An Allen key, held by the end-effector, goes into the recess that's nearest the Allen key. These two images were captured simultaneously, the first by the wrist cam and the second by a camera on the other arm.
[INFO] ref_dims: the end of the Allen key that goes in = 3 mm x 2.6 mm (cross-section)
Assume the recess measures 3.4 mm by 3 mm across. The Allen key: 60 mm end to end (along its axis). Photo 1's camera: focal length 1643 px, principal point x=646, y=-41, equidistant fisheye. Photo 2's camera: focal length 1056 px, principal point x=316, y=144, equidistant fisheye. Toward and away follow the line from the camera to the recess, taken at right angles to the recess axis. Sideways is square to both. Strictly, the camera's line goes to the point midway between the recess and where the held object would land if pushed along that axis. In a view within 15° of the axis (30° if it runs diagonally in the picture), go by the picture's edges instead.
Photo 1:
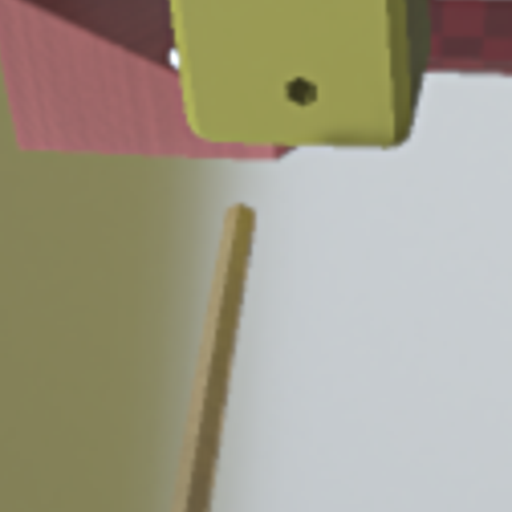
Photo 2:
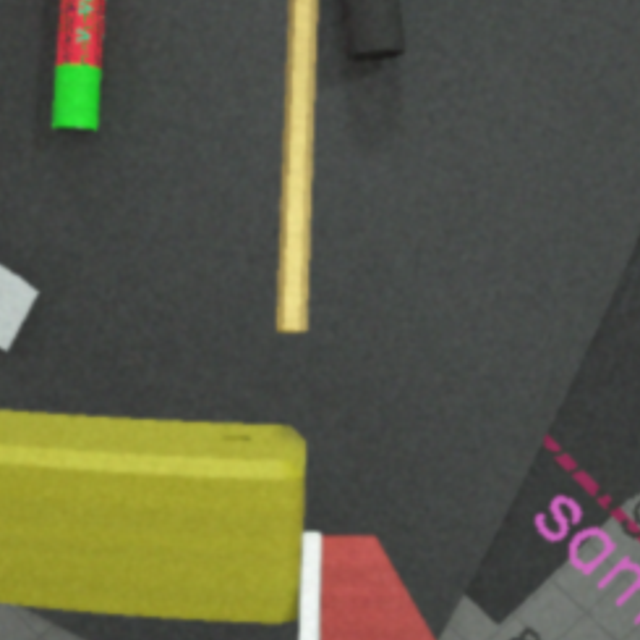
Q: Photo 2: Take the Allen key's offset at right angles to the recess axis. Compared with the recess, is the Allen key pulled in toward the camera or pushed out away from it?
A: Pulled in

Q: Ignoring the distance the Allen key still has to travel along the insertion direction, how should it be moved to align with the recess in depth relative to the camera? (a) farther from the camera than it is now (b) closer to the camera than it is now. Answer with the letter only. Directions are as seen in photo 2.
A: a

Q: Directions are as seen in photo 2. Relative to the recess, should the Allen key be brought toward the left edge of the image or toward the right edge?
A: It should be brought toward the left edge.

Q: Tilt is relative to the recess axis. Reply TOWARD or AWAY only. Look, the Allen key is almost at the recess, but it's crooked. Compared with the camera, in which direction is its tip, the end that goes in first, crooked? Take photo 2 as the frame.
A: TOWARD

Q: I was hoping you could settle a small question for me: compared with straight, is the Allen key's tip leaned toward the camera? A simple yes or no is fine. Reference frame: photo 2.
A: Yes
